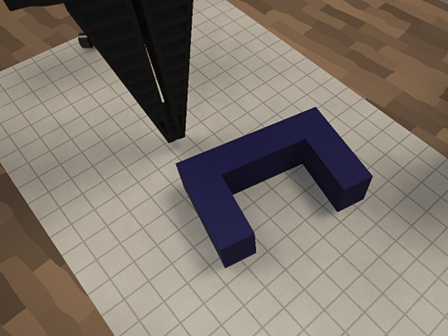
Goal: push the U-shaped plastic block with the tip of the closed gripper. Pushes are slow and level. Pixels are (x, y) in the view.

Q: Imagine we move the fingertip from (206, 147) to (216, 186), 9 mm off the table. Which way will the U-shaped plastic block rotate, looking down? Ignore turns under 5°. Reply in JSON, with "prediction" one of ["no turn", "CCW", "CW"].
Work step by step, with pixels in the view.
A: In the view, it goes mostly down.
The center of mass is at (268, 174).
The push's line passes left of the center of mass.
Pushing down, left of the center of mass, turns it counterclockwise.
Answer: {"prediction": "CCW"}
